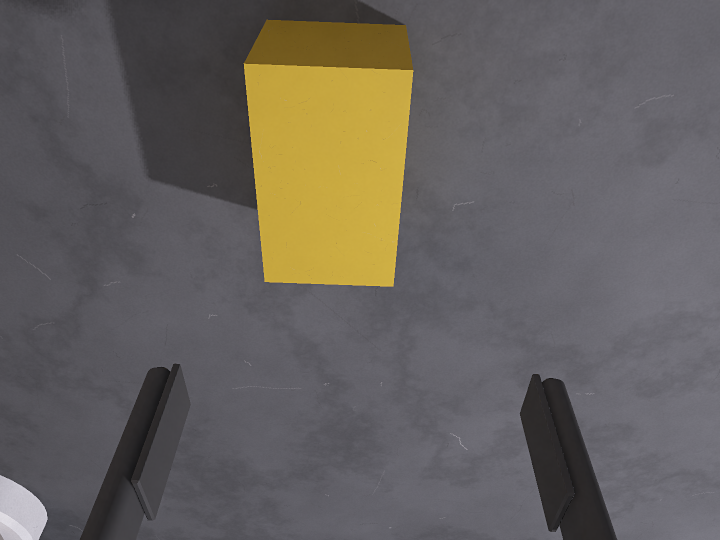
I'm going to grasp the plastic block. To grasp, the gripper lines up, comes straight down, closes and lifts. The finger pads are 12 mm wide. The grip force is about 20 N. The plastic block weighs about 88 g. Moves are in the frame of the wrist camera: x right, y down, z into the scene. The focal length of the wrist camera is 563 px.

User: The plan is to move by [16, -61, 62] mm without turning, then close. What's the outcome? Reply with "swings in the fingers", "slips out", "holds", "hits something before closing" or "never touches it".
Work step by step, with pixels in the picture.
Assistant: Open fingertips: [300, 141] and [517, 148]
Their height above the table: 11 mm
Way in: a finger hits the plastic block at [291, 202].
Answer: hits something before closing
